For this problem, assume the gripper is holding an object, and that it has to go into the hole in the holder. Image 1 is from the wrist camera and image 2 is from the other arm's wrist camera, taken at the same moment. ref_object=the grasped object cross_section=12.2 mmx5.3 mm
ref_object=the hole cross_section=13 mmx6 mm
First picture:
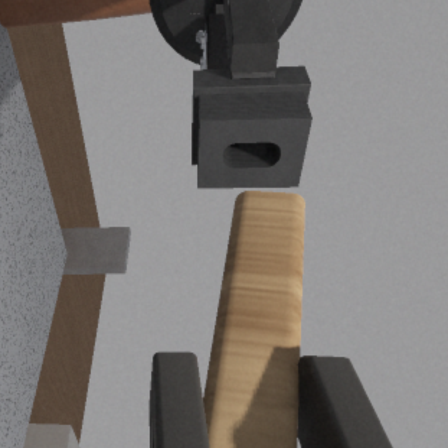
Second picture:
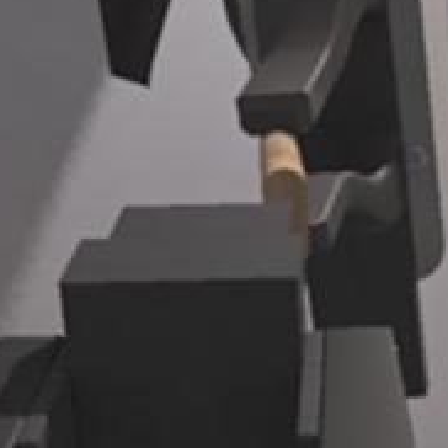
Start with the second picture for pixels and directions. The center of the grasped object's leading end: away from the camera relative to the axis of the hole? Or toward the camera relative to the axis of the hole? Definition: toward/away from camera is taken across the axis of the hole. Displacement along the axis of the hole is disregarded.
Toward
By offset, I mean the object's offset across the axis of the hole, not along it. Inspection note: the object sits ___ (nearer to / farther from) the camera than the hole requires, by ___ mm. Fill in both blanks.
Nearer to, 1.8 mm
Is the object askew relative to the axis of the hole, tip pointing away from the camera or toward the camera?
Toward
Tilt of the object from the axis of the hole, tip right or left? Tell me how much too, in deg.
Right, 2.5°
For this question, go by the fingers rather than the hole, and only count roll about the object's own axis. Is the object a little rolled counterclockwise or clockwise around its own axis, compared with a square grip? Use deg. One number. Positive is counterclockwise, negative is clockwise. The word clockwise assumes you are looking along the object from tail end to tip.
7.0
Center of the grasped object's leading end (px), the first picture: (269, 203)
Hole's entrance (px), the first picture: (251, 155)
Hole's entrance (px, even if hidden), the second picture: (216, 314)
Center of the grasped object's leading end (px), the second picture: (286, 219)
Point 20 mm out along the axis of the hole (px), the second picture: (232, 246)
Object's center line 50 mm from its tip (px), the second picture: (277, 160)
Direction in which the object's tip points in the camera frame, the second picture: [0.09, 0.28, -0.96]
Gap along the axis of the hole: 27.7 mm
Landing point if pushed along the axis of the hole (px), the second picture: (273, 309)
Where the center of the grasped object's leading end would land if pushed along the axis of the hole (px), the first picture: (256, 130)
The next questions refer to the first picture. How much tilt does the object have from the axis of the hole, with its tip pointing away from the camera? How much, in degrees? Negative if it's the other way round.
-2.3
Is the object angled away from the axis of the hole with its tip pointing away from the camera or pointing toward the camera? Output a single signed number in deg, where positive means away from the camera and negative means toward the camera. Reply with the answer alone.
-2.3
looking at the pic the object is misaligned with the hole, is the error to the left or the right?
to the right
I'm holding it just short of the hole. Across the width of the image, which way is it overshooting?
To the right.
